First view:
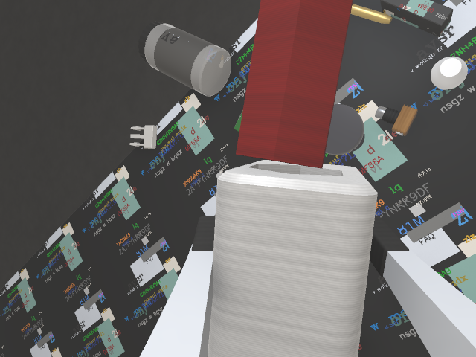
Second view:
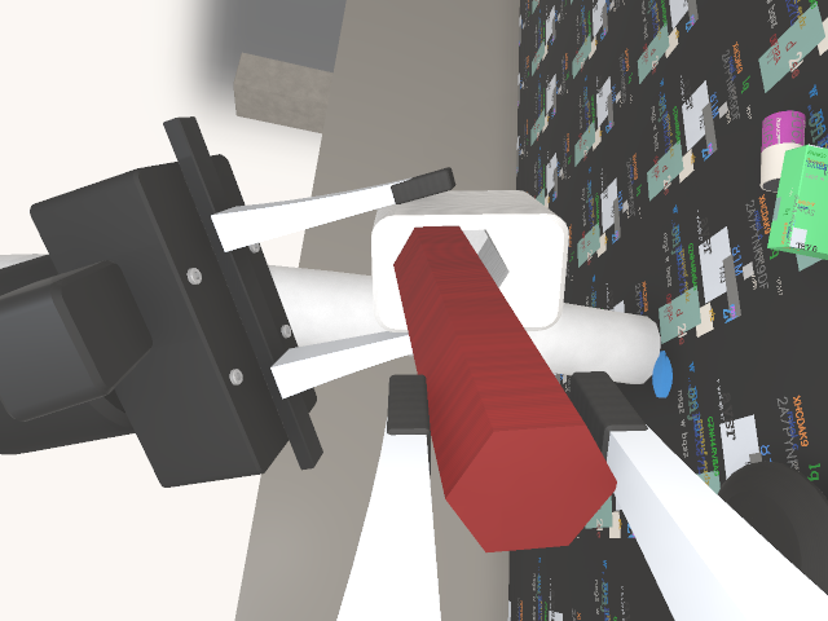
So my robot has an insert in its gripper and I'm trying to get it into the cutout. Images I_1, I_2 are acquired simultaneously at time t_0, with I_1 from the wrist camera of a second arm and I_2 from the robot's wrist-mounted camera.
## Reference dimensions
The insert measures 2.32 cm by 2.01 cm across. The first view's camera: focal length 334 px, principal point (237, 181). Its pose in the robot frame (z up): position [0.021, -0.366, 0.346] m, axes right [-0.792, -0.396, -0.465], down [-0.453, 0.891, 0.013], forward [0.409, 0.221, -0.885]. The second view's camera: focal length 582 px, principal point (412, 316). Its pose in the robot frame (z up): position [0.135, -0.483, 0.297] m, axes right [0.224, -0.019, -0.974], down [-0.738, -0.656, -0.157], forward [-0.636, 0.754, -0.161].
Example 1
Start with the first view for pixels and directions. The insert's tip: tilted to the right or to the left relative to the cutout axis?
left
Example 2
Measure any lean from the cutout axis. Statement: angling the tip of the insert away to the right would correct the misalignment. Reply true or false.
true
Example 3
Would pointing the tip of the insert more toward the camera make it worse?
Yes
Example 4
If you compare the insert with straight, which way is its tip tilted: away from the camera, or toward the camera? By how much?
Toward the camera, 5 degrees
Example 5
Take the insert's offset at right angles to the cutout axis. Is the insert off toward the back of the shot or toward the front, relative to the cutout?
Toward the front
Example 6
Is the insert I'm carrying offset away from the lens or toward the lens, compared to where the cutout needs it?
It's offset toward the lens.
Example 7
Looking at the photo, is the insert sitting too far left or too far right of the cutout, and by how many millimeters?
Too far left, 4.1 mm
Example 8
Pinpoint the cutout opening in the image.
(296, 169)
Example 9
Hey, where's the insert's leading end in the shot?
(280, 161)
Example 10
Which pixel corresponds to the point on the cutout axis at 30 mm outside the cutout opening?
(306, 50)
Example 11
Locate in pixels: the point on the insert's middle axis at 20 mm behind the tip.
(294, 80)
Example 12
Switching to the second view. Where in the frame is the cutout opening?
(460, 272)
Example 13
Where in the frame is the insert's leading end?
(436, 262)
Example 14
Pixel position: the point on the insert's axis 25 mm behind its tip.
(452, 299)
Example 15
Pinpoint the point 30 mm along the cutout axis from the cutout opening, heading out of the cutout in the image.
(472, 309)
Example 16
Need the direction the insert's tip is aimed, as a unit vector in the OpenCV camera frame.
[-0.11, -0.42, 0.90]
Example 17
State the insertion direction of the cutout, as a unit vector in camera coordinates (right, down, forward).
[-0.01, -0.35, 0.94]
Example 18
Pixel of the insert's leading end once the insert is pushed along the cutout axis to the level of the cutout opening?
(436, 260)
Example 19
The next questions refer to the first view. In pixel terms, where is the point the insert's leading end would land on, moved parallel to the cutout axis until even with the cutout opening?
(279, 170)
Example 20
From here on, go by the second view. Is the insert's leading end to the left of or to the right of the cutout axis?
left
